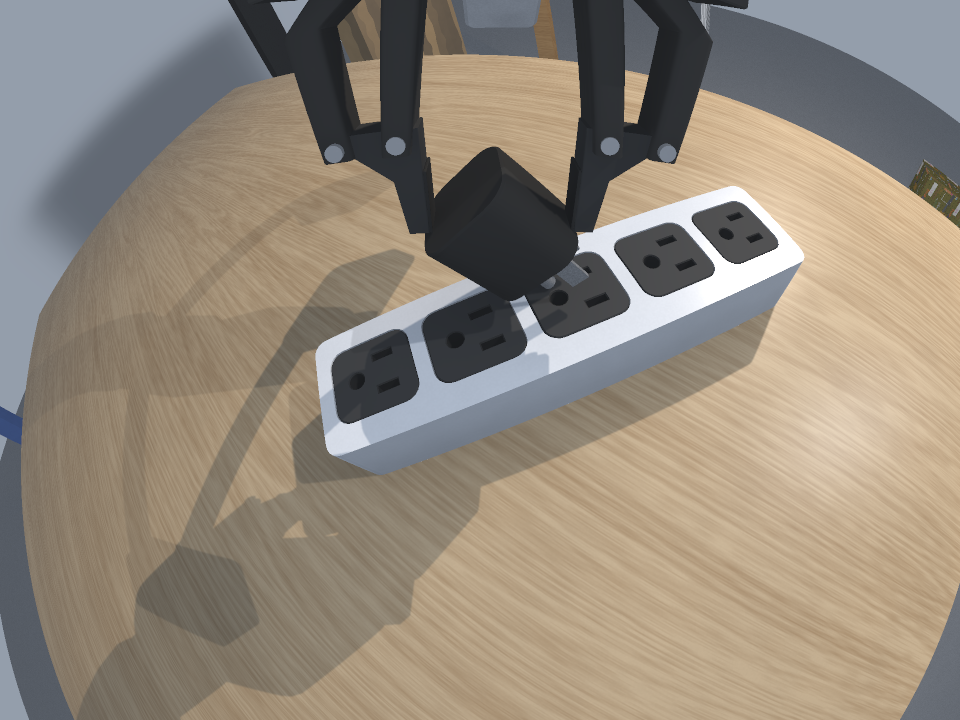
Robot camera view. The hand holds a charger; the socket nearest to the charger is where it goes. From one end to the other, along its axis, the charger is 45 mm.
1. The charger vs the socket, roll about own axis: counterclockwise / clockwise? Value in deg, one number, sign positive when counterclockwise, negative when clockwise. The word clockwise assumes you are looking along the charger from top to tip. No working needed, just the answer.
-13.1
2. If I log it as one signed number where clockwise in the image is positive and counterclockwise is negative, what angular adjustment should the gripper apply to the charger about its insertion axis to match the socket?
-13.1°
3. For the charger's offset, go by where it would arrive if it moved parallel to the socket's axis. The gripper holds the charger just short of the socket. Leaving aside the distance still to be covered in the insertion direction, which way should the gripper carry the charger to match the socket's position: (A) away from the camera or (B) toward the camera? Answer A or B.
B
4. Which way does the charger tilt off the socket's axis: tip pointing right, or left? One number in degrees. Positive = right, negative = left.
+33.7
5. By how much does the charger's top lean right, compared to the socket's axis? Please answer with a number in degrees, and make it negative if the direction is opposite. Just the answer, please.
-33.7
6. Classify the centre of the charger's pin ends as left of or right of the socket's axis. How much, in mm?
3.0 mm left
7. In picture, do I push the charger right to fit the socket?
Yes
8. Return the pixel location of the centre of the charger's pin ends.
(564, 274)
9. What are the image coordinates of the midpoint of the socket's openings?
(574, 291)
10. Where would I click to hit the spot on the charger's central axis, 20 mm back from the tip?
(524, 243)
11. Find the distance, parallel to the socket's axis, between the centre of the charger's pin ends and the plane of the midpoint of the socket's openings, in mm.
4.5 mm
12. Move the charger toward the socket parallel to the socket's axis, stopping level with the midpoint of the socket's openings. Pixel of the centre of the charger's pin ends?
(565, 282)
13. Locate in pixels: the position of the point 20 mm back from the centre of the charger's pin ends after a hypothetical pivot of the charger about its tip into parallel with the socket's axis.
(561, 231)
